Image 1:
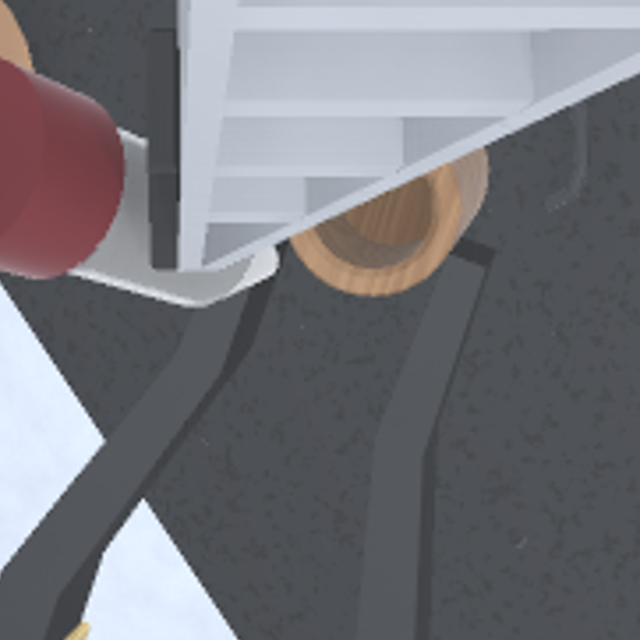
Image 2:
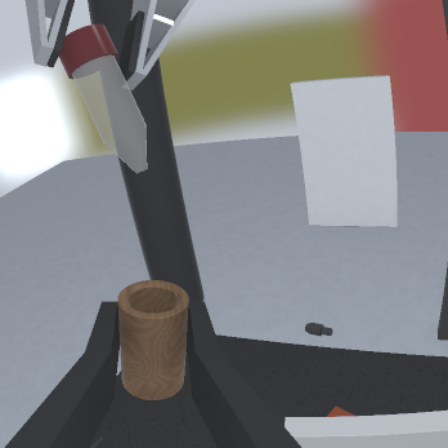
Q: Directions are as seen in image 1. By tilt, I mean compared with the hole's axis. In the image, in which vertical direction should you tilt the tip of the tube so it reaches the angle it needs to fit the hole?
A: Up
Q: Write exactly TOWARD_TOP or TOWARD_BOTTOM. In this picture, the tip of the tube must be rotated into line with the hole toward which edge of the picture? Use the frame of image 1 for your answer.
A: TOWARD_TOP
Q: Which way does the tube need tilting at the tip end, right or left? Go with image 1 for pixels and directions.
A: Left
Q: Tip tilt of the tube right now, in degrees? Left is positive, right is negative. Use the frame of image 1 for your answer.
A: -19°
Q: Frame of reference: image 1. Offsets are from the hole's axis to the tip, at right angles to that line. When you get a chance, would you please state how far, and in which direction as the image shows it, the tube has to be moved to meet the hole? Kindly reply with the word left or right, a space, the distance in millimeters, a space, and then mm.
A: right 3.6 mm
